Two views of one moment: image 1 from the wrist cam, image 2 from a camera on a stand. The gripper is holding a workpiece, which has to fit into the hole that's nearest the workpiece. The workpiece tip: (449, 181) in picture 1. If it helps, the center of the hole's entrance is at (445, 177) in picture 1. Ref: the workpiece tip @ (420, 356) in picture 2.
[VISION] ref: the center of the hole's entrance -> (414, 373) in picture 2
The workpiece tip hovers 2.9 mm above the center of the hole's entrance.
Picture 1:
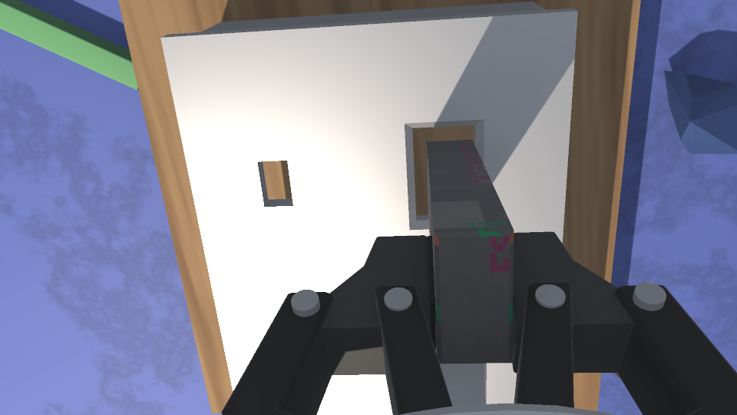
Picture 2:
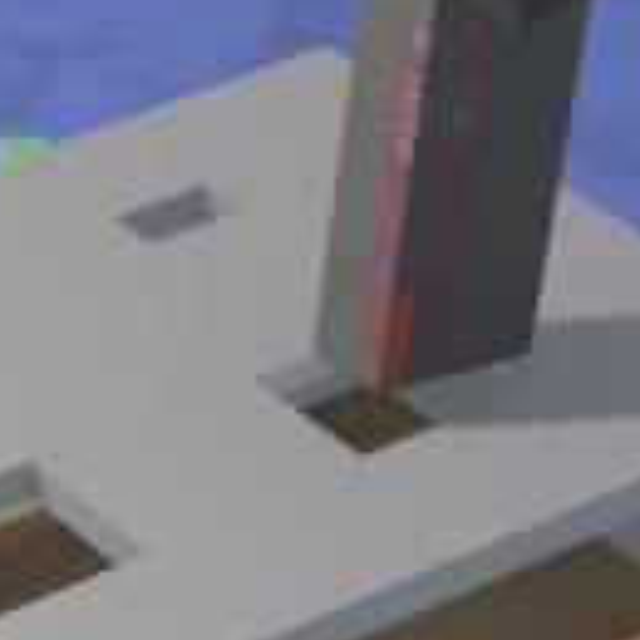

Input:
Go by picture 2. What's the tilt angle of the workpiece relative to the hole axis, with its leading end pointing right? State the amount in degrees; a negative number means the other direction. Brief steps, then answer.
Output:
Leading end at (420, 356)
30 mm back along its center line: (458, 116)
If it were straight, that would be at (429, 124)
The difference has a component of 27.9 px right
At about 9.14 px/mm, that's 27.9 / 9.14 = 3.1 mm
Its back end leans asin(3.1 / 30) = 6° that way, so its leading end points left
So: -6

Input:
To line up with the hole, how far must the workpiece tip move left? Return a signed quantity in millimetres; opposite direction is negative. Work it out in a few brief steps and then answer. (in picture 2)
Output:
Leading end at (420, 356), hole at (414, 373)
Gap along the axis ≈ 2.9 mm
Pushed straight in, it lands at (419, 378)
Its miss has a component of 4.9 px right
Scale that way ≈ 8.74 px/mm
Offset = 4.9 / 8.74 = 0.6 mm
So: 0.6

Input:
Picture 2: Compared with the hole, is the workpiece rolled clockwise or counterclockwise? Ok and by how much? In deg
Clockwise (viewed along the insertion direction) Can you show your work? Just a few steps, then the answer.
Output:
Across its leading end, its midline runs from (347, 375) to (491, 338)
Matched to the hole, that would run from (348, 376) to (491, 338)
So it's rolled about 0°
So: 0 deg

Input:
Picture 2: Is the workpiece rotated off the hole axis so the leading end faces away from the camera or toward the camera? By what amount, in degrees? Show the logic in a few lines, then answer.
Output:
If it were straight, the workpiece would be seen about 58° from end-on
It's seen about 63° from end-on
Its back end leans 63 - 58 = 5° away from the camera, so its leading end points toward the camera
So: 5 deg toward

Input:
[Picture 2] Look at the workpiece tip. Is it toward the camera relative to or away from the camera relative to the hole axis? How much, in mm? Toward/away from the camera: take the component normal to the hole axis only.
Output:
1.0 mm toward

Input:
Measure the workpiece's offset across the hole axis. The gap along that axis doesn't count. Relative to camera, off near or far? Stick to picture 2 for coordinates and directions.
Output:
Near
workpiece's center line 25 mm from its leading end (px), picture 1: (455, 209)
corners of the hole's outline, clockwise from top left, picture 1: (412, 130), (476, 127), (476, 221), (416, 223)
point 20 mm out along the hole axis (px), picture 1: (449, 208)
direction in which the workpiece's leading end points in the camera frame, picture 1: [0.07, -0.29, 0.95]
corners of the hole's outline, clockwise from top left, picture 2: (277, 381), (462, 306), (553, 365), (365, 443)
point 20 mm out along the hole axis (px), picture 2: (420, 222)
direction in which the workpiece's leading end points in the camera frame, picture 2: [-0.04, 0.82, 0.58]
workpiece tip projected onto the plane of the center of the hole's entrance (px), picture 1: (449, 177)
